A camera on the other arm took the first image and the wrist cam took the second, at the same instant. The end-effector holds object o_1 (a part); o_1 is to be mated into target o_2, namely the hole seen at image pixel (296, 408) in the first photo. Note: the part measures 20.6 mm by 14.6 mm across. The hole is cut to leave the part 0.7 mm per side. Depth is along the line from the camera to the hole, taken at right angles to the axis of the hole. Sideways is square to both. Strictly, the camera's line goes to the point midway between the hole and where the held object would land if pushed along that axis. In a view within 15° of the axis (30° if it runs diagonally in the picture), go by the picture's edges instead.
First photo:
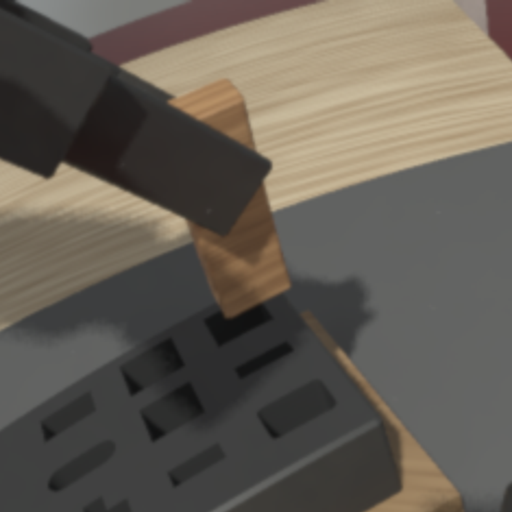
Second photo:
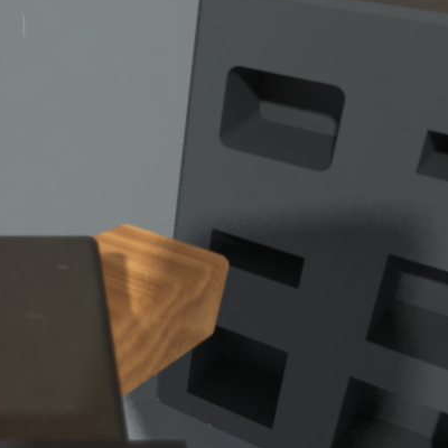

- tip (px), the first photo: [251, 289]
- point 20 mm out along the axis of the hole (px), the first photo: [276, 357]
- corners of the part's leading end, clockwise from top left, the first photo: [213, 291], [273, 261], [290, 287], [229, 318]
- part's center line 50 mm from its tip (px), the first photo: [208, 150]
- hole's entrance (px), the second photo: [278, 118]
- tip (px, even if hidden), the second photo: [166, 278]
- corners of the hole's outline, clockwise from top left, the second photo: [228, 63], [347, 87], [329, 174], [217, 145]
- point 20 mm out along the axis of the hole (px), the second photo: [229, 153]
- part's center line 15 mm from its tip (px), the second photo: [121, 302]
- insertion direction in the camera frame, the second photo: [0.61, -0.43, 0.67]
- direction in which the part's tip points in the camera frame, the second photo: [0.60, -0.25, 0.76]
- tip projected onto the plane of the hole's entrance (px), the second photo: [248, 210]
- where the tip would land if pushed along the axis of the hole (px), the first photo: [282, 370]
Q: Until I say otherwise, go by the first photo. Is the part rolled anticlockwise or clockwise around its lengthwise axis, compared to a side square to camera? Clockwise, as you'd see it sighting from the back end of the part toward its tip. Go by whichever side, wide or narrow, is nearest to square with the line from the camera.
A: anticlockwise
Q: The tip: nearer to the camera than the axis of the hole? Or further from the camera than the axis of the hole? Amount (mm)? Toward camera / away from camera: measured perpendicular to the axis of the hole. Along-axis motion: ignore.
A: further, 20 mm
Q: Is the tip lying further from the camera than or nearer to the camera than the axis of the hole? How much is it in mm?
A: further, 20 mm
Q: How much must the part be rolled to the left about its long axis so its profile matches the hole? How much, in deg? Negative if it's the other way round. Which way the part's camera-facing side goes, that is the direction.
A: 0
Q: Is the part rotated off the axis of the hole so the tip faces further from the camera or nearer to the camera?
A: further
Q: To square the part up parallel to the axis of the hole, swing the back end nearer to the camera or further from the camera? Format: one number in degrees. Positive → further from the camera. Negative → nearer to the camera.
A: 11
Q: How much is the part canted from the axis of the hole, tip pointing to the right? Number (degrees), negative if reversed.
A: -1
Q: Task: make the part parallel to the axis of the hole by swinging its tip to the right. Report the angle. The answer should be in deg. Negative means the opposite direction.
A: 1
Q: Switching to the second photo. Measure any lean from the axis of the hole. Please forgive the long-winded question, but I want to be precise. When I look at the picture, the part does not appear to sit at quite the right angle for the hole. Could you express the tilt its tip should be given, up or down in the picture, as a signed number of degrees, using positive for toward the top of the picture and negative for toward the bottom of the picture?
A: +7°
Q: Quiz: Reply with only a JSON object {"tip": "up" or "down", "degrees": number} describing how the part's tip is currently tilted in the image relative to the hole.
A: {"tip": "down", "degrees": 7}
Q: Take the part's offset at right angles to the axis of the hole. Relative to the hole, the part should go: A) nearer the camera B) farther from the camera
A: A
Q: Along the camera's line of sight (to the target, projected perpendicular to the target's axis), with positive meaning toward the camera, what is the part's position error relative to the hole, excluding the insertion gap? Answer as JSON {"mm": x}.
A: {"mm": -17}
